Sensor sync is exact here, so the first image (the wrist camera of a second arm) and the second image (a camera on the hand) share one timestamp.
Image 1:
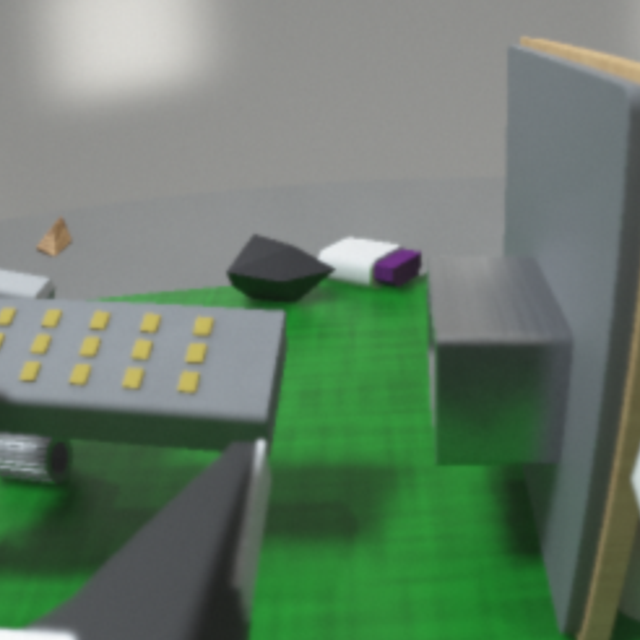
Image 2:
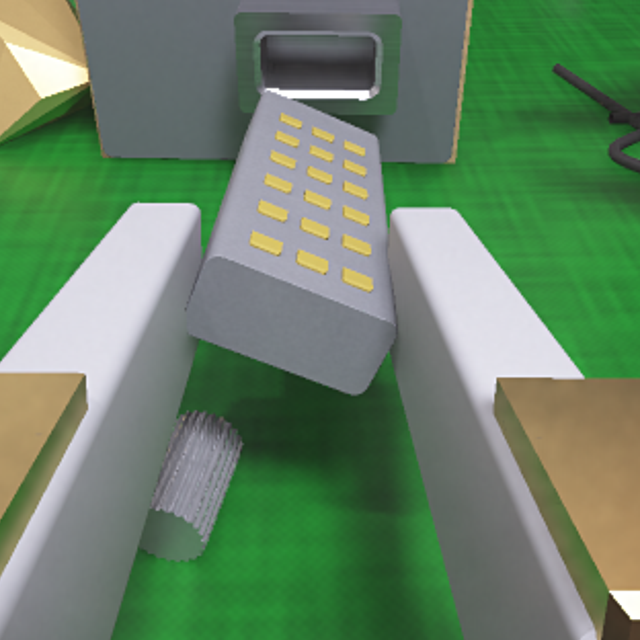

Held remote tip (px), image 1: (277, 382)
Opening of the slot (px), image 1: (431, 353)
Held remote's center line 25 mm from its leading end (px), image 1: (165, 374)
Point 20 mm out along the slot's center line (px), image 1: (335, 355)
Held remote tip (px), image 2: (311, 139)
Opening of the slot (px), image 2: (317, 65)
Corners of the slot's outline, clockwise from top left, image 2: (258, 36), (376, 38), (374, 93), (261, 91)
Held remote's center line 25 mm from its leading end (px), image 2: (307, 178)
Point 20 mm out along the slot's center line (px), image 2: (314, 95)
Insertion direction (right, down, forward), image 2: [0.03, -0.58, 0.82]
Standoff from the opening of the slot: 33 mm
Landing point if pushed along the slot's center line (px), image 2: (316, 86)
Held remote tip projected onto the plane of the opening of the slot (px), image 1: (431, 378)
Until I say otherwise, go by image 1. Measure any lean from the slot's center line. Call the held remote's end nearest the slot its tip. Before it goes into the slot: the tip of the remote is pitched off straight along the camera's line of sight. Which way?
Away from the lens
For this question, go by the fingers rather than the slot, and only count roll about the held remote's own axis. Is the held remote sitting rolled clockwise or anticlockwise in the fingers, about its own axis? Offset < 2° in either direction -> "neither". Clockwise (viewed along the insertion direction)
Clockwise
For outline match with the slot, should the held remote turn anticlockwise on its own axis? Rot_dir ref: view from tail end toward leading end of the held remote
Yes
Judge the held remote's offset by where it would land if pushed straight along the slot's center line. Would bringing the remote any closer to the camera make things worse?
No
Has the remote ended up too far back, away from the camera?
Yes
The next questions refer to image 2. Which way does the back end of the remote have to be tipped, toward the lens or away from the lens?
Away from the lens
